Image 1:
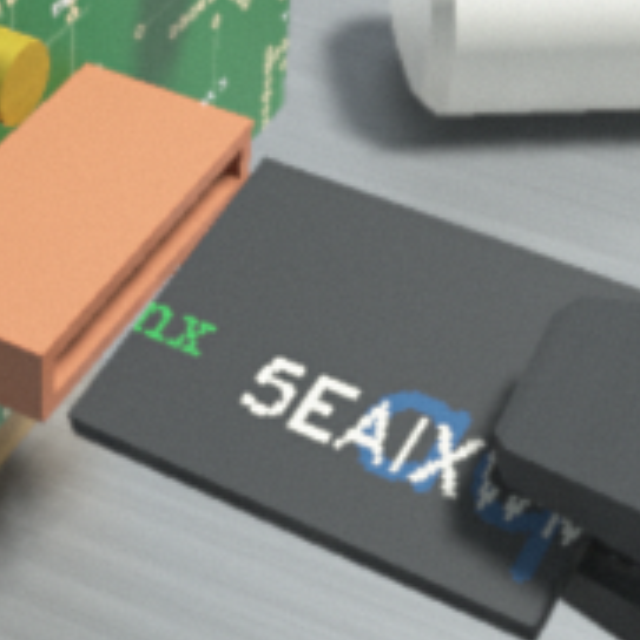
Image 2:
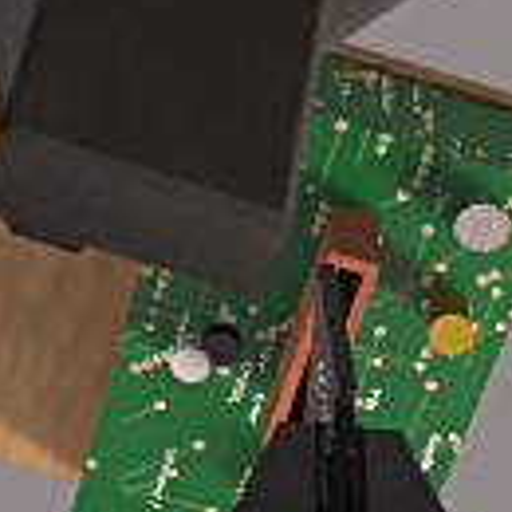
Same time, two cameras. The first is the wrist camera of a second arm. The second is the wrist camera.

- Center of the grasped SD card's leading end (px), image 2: [318, 358]
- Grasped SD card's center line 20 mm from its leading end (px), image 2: [329, 439]

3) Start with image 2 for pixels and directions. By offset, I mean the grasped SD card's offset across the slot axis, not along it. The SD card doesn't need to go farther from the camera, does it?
Yes, it does.

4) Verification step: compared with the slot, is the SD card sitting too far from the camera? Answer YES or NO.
NO
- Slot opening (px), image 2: [319, 360]
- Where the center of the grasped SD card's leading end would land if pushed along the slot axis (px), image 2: [319, 350]
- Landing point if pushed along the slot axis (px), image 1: [145, 277]
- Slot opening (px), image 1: [154, 262]
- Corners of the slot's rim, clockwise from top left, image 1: [242, 147], [240, 179], [55, 393], [54, 358]
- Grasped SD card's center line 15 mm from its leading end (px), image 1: [369, 367]
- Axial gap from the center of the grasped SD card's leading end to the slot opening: 2.0 mm
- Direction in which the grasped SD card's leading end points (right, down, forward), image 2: [-0.02, -0.43, 0.90]
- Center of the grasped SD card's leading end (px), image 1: [171, 287]

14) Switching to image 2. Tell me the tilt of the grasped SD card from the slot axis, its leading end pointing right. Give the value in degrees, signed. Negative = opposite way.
-5

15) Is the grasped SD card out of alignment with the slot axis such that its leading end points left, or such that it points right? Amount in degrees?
5° left

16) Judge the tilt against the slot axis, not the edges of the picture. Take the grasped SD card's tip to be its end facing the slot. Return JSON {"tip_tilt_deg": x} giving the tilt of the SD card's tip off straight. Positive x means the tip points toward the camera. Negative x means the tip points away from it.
{"tip_tilt_deg": -4}

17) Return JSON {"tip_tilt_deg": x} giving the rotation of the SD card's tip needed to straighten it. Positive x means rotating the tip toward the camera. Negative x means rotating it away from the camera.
{"tip_tilt_deg": 4}

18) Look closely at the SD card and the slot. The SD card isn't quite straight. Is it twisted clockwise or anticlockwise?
anticlockwise

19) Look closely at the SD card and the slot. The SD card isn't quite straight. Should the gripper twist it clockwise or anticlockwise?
clockwise
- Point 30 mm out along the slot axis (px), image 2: [308, 502]
